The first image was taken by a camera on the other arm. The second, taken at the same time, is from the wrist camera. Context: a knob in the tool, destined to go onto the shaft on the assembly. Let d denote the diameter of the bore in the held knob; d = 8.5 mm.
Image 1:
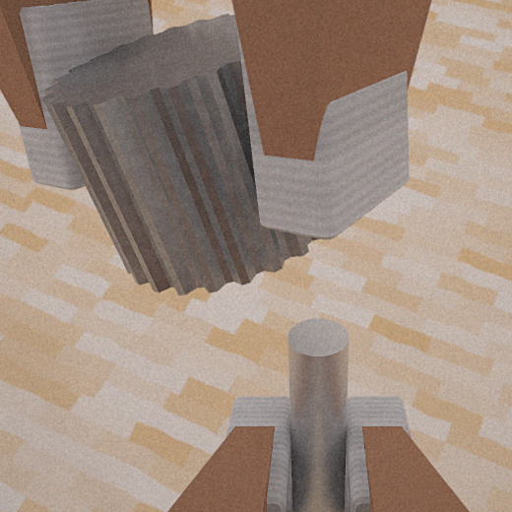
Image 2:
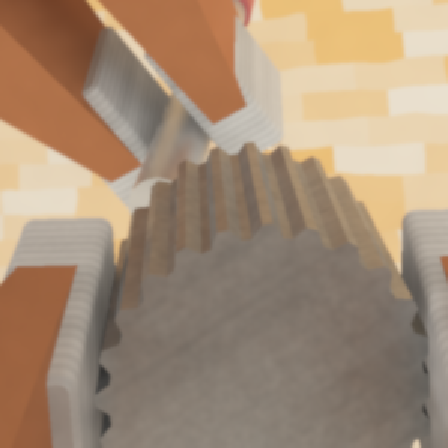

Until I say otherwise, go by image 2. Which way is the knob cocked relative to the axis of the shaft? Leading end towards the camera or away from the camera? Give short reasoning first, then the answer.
If it were straight, the knob would be seen about 36° from end-on
It's seen about 24° from end-on
Its tail end leans 36 - 24 = 12° towards the camera, so its leading end points away from the camera
Answer: Away

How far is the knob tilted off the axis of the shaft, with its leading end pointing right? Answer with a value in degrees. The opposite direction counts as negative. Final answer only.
-6

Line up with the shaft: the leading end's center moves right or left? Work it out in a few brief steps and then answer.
Leading end at [250, 274], shaft at [159, 207]
Gap along the axis ≈ 14.0 mm
Pushed straight on, it lands at [260, 206]
Its miss has a component of 97.4 px right
Scale that way ≈ 7.82 px/mm
Offset = 97.4 / 7.82 = 12.5 mm
Answer: Left

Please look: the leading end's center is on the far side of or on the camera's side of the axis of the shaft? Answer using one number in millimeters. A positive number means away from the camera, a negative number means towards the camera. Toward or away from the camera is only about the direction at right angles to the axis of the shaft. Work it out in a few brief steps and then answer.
Image 2: leading end at [250, 274], shaft at [159, 207]
Image 1: leading end at [234, 222], shaft at [318, 336]
Let g be the gap along the axis, d the offset away from image 2's camera, and s the offset to the right in image 2
s ≈ 12.5 mm
In image 2 it looks 3.6 mm out along the axis: 0.55 g + 0.83 d - 0.07 s = 3.6
In image 1 it looks 15.0 mm out along the axis: 0.79 g + 0.42 d + 0.44 s = 15.0
Solving: g = 14.1 mm, d = -4.0 mm
Answer: -4.0

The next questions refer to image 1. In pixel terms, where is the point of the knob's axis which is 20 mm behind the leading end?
[183, 82]

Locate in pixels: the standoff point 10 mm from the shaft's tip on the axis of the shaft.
[318, 273]

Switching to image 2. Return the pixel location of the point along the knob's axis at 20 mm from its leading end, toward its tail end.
[265, 370]

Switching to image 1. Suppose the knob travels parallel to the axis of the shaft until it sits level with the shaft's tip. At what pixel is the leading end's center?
[239, 308]
